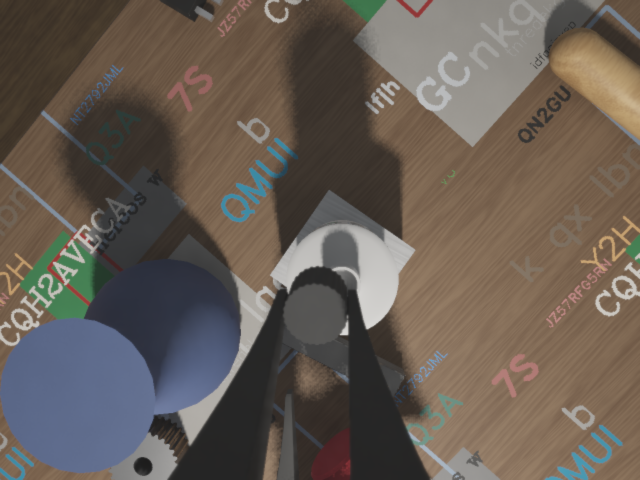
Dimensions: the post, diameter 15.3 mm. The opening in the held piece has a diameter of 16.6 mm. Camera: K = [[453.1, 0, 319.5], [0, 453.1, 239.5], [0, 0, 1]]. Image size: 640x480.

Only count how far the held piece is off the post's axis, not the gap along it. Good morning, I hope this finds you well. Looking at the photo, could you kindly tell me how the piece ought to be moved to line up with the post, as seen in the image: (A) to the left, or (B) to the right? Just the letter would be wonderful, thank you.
B
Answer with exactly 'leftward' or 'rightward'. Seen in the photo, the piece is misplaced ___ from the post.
leftward
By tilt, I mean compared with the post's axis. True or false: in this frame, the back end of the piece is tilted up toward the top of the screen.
False
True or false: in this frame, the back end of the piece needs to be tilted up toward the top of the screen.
True
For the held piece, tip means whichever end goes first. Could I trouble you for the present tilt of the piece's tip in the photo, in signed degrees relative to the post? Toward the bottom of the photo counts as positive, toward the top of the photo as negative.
-9°
